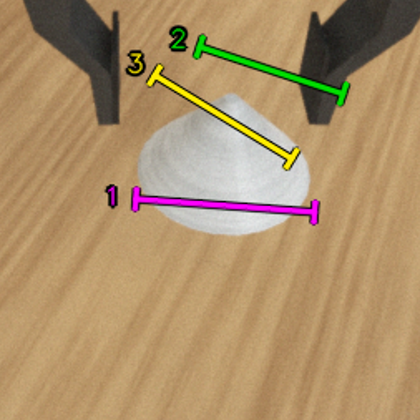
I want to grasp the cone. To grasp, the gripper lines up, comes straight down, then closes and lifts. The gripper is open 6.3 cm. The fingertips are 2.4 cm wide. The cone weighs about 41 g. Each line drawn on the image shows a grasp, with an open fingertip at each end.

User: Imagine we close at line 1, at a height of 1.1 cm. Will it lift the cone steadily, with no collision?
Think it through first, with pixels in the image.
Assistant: Open fingertips: (135, 199) and (314, 212)
Way in: clear.
The fingers overlap it by 0.7 cm from their tips.
They meet a corner or a slope.
That's too steep for friction to hold.
Answer: No
